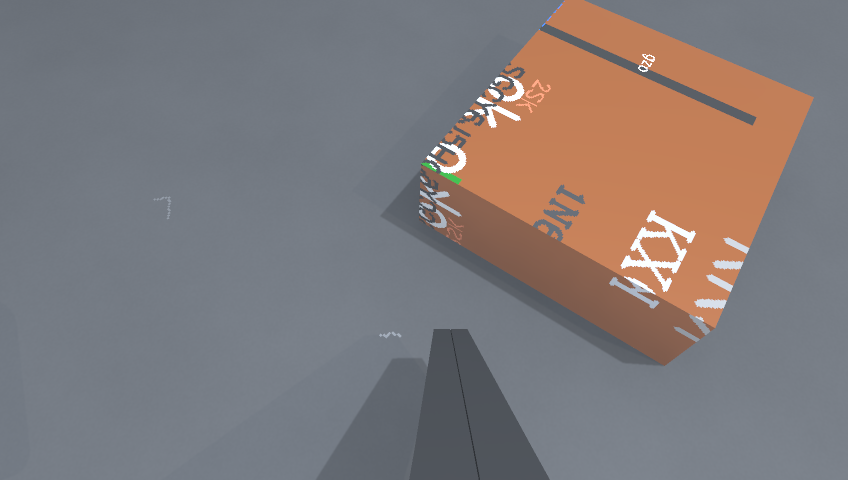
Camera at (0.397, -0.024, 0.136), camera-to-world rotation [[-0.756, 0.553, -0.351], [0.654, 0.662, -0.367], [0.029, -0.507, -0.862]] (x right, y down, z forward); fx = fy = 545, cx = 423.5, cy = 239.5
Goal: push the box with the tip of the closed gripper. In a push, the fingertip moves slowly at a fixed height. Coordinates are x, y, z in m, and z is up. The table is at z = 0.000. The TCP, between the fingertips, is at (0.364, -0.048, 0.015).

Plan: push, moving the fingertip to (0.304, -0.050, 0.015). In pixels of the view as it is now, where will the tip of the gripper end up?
(609, 212)

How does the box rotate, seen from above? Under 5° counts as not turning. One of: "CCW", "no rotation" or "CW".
CCW
